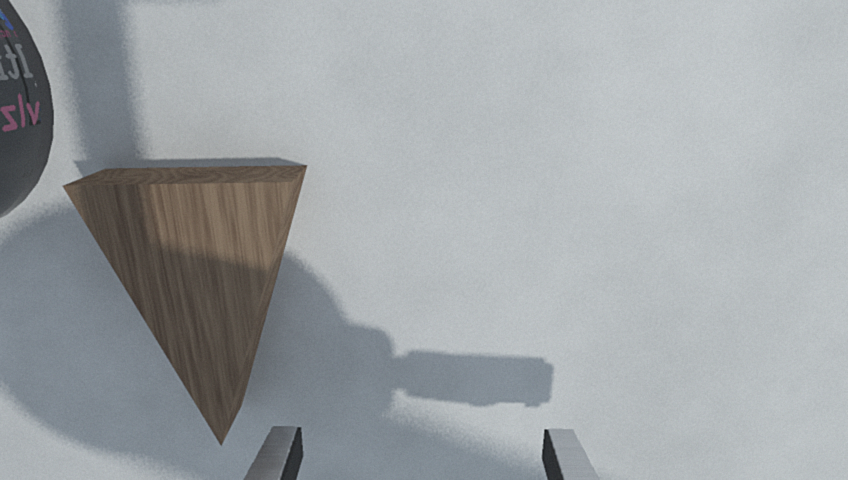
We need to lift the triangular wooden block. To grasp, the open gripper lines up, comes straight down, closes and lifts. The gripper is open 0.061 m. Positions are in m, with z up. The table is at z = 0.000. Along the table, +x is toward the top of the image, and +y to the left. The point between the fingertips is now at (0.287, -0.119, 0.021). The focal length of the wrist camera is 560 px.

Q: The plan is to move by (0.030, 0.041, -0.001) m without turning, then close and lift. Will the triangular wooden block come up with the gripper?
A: No.

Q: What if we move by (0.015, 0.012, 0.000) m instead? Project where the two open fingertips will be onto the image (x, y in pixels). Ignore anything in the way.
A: (247, 391) and (496, 394)

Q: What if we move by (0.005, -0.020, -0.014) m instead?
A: (386, 392) and (607, 394)

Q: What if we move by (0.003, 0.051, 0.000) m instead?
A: (100, 429) and (341, 432)
